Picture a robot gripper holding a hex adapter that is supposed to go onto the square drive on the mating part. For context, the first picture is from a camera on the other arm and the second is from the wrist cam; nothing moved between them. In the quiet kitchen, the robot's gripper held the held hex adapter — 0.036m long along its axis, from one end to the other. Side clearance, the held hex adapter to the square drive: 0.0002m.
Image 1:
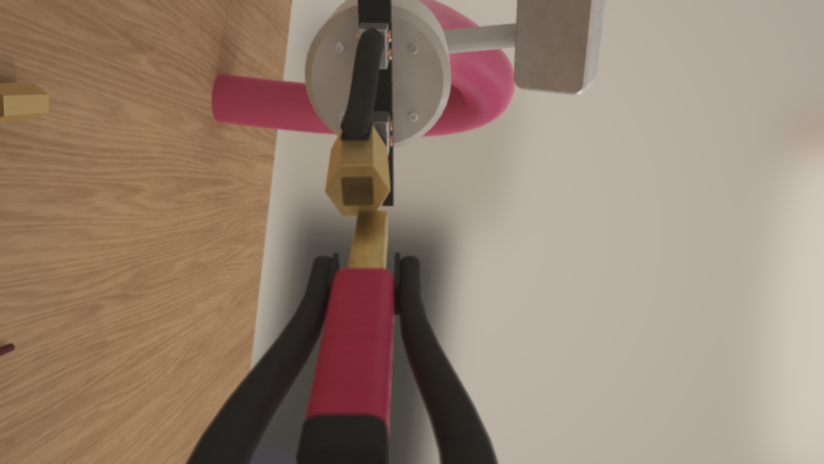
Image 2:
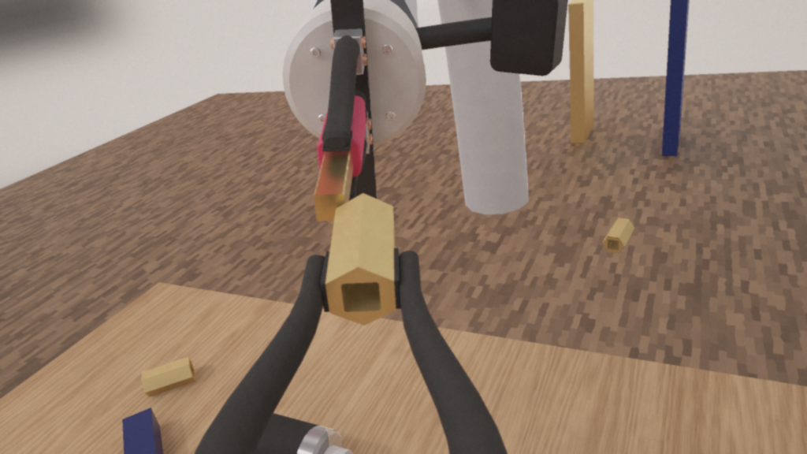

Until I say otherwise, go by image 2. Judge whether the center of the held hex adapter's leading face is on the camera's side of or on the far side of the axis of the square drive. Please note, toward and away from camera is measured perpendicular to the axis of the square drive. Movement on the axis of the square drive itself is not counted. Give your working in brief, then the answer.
Image 2: leading end at (365, 220), square drive at (330, 207)
Image 1: leading end at (357, 191), square drive at (372, 223)
Let g be the gap along the axis, d the offset away from image 2's camera, and s the offset to the right in image 2
s ≈ 11.5 mm
In image 2 it looks 1.9 mm out along the axis: 0.49 g + 0.87 d - 0.06 s = 1.9
In image 1 it looks 9.4 mm out along the axis: 0.49 g - 0.29 d + 0.83 s = 9.4
Solving: g = 1.1 mm, d = 2.4 mm
So: Far side
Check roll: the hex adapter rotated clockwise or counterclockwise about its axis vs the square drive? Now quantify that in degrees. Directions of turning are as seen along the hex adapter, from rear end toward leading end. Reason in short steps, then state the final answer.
Across its leading end, its midline runs from (337, 221) to (393, 219)
Matched to the square drive, that would run from (337, 221) to (393, 219)
So it's rolled about 0°
So: 0 degrees
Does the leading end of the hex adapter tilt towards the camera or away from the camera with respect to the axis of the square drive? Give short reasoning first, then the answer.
If it were straight, the hex adapter would be seen about 30° from end-on
It's seen about 34° from end-on
Its rear end leans 34 - 30 = 4° away from the camera, so its leading end points towards the camera
So: Towards
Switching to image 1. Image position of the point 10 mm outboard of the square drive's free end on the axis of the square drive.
(374, 209)
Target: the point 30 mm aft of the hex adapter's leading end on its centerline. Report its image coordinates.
(358, 154)
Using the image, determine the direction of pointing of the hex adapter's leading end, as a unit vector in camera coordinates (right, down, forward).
[0.07, 0.49, -0.87]
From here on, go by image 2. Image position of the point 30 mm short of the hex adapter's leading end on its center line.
(362, 281)
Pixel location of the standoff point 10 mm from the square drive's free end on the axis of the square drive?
(327, 223)
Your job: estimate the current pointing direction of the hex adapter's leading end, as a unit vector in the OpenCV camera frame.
[-0.02, -0.57, 0.82]
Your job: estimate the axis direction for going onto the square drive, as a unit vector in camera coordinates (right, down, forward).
[-0.02, -0.51, 0.86]
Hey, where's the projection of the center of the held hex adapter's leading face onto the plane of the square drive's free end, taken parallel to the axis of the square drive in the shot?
(365, 218)
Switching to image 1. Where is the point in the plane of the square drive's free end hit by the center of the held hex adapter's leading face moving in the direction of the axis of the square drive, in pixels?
(357, 193)
